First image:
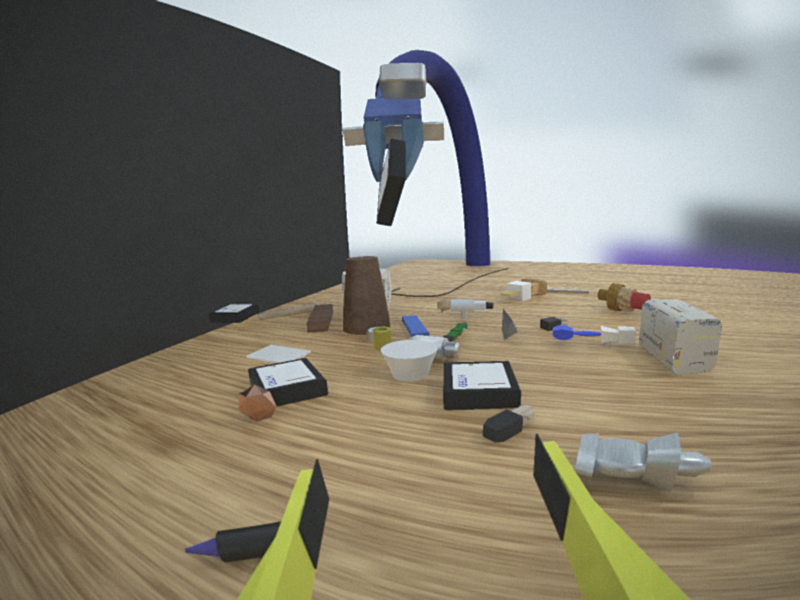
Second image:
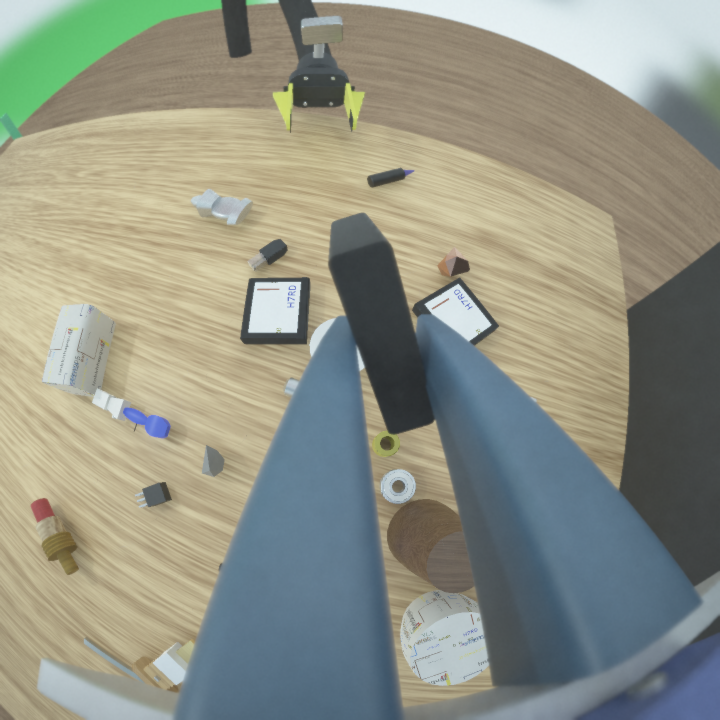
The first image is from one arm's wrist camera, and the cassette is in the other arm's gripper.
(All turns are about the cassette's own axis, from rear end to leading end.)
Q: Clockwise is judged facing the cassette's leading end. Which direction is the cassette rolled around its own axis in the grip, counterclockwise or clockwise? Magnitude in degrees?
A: clockwise, 17°
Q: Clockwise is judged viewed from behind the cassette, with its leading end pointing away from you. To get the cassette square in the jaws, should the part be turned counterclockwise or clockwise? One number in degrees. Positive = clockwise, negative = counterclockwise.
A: 17
